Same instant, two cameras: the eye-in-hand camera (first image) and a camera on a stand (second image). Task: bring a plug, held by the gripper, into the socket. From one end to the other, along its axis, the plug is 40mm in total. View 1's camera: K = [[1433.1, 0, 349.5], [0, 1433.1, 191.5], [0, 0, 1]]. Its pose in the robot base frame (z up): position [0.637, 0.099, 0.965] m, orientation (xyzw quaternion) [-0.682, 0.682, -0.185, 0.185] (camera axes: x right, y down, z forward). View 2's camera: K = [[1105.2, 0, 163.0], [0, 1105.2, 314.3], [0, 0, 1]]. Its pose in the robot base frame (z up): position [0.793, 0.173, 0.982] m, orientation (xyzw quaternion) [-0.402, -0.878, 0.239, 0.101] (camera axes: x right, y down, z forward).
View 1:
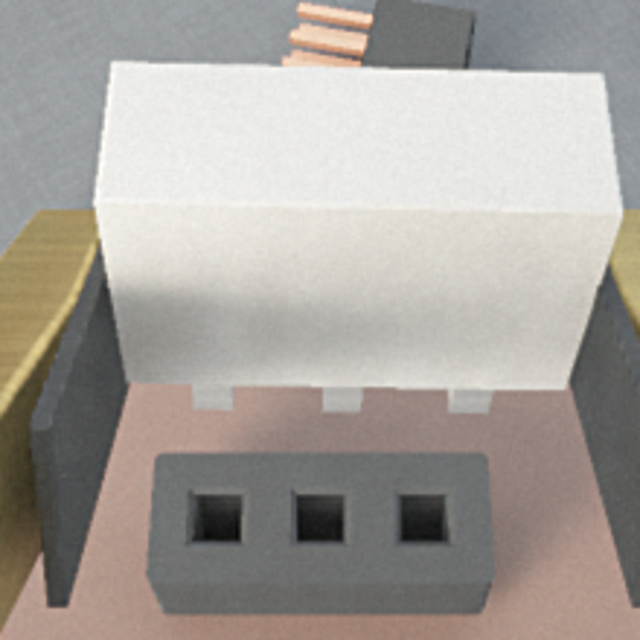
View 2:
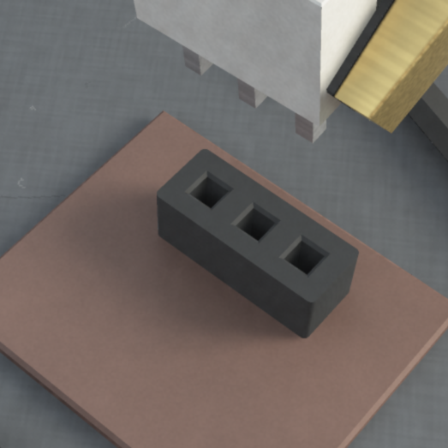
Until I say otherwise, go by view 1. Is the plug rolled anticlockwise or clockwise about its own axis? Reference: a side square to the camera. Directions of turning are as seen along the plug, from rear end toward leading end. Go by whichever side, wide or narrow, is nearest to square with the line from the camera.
Anticlockwise

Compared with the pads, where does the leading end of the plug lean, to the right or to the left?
Left

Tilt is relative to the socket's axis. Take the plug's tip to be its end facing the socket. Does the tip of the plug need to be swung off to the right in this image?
Yes.

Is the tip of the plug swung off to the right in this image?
No.

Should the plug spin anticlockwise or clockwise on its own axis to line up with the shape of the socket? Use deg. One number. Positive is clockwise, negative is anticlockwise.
0

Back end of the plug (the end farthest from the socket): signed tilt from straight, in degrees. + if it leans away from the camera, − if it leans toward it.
6°

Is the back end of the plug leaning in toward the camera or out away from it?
away

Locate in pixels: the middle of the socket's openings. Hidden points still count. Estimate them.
x=320, y=516

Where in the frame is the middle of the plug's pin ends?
x=341, y=394

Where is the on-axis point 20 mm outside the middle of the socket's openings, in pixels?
x=317, y=456

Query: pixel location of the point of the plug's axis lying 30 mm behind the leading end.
x=354, y=210

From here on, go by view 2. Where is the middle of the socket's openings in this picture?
x=255, y=222

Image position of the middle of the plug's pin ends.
x=253, y=96

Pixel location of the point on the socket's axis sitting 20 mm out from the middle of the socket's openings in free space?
x=262, y=159

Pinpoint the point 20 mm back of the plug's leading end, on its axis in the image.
x=248, y=15

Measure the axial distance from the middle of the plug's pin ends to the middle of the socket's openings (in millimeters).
35.5 mm

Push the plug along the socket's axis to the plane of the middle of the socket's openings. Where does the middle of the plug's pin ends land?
x=243, y=217

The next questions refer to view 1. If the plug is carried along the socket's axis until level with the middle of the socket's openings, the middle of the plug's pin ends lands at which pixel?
x=342, y=511

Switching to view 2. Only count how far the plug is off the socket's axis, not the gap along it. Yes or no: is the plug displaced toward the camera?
No

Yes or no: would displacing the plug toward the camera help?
Yes
